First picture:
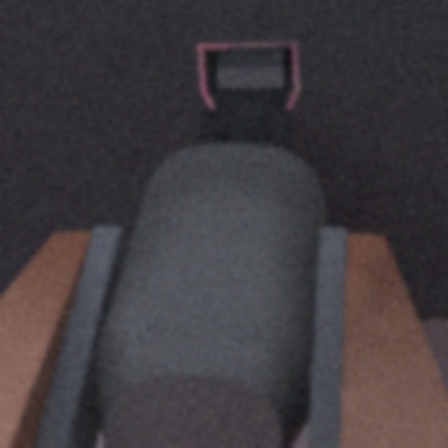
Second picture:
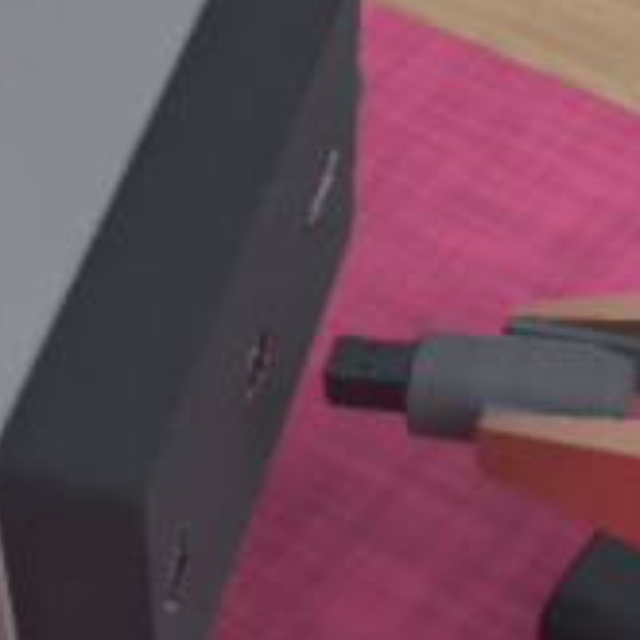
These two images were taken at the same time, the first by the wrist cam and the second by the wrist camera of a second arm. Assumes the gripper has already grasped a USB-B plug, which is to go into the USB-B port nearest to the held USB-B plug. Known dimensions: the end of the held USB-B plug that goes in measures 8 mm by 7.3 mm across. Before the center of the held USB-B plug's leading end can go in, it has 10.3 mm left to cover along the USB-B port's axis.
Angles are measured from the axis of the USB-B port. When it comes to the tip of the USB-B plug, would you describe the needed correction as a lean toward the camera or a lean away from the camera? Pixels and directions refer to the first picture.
Toward
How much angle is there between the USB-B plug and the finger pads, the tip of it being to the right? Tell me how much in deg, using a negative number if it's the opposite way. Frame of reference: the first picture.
+1
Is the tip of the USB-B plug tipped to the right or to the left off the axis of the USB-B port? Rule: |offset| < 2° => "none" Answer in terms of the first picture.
none
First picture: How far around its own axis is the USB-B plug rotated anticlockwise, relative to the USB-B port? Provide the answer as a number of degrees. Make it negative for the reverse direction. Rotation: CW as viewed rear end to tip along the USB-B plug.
-2
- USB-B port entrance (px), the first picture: [249, 82]
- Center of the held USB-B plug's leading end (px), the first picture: [249, 144]
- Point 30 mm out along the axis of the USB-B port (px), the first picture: [218, 291]
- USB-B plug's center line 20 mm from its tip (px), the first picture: [226, 265]
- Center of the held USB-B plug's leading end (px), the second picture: [331, 372]
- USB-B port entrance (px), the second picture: [257, 363]
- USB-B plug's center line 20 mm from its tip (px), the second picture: [474, 387]
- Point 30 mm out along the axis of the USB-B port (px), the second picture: [470, 404]
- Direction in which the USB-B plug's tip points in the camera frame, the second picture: [-0.95, -0.10, 0.28]
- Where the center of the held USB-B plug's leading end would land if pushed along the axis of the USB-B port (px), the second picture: [258, 359]
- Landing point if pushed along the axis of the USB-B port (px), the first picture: [257, 81]
